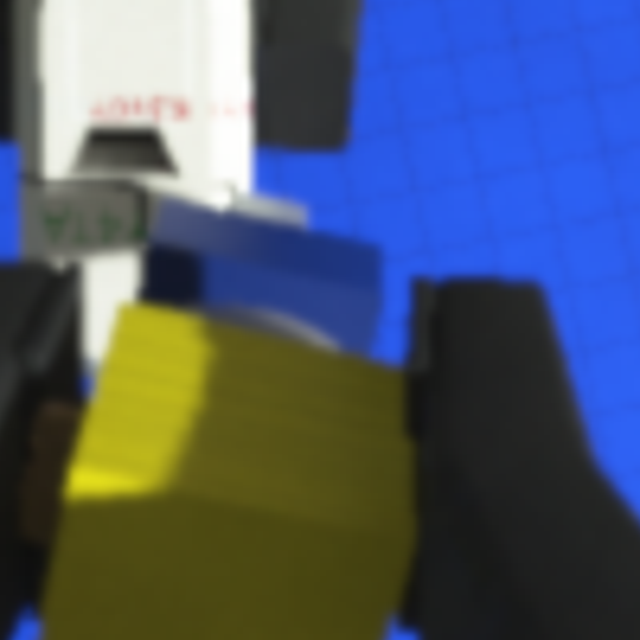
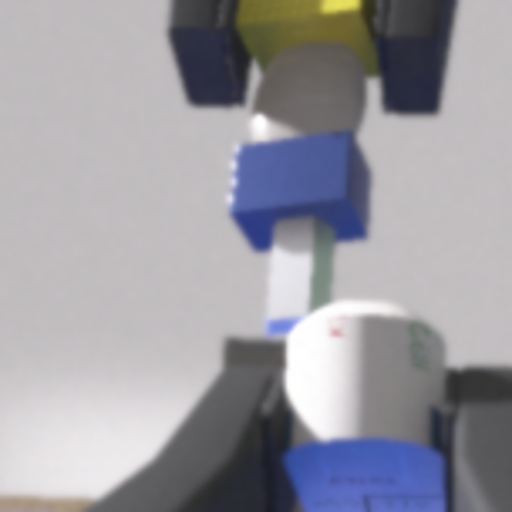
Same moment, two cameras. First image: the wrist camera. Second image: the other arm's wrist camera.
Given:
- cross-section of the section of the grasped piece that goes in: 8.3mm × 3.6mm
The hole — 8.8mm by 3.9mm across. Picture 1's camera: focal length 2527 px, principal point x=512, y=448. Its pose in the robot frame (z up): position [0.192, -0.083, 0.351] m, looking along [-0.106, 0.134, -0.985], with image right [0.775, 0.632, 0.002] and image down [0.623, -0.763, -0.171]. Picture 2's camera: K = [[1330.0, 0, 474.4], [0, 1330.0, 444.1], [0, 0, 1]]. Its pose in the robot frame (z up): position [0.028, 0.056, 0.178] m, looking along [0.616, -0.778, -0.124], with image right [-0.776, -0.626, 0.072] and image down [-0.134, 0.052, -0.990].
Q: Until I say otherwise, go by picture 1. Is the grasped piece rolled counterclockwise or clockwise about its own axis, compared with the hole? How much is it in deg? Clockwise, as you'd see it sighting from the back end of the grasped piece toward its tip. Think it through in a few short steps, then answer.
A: Across its tip, its midline runs from x=211, y=207 to x=319, y=232
Matched to the hole, that would run from x=210, y=218 to x=321, y=221
So it's rolled about 12° clockwise
Final answer: clockwise, 12 degrees

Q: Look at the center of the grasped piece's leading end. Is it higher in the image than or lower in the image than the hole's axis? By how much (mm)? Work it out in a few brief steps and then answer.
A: Tip at x=265, y=219, hole at x=123, y=150
Gap along the axis ≈ 6.1 mm
Pushed straight in, it lands at x=268, y=203
Its miss has a component of 55.1 px down in the image
Scale that way ≈ 13.11 px/mm
Offset = 55.1 / 13.11 = 4.2 mm
Final answer: lower, 4.2 mm

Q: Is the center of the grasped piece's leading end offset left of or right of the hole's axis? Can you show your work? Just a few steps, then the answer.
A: Tip at x=265, y=219, hole at x=123, y=150
Gap along the axis ≈ 6.1 mm
Pushed straight in, it lands at x=268, y=203
Its miss has a component of 143.1 px right
Scale that way ≈ 13.32 px/mm
Offset = 143.1 / 13.32 = 10.7 mm
Final answer: right

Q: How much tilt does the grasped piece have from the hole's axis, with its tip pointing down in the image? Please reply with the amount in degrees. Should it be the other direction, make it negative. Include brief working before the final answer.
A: Tip at x=265, y=219
50 mm back along its center line: x=232, y=490
If it were straight, that would be at x=239, y=399
The difference has a component of 91.8 px down in the image
At about 17.46 px/mm, that's 91.8 / 17.46 = 5.3 mm
Its back end leans asin(5.3 / 50) = 6° that way, so its tip points up in the image
Final answer: -6
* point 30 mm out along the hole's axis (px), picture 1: x=84, y=230
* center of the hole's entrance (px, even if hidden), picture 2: x=378, y=359
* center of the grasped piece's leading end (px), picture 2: x=292, y=325
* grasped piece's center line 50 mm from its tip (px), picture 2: x=316, y=10
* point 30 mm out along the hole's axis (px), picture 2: x=384, y=137
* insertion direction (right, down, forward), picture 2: [0.00, 0.95, -0.33]
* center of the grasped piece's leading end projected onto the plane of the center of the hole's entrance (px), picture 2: x=290, y=371

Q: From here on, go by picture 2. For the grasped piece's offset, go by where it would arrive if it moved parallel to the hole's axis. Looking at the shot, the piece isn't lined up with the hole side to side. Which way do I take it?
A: Right

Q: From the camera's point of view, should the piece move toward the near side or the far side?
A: Toward the near side.

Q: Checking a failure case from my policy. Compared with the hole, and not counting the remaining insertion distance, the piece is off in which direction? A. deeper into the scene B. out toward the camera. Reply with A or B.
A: A
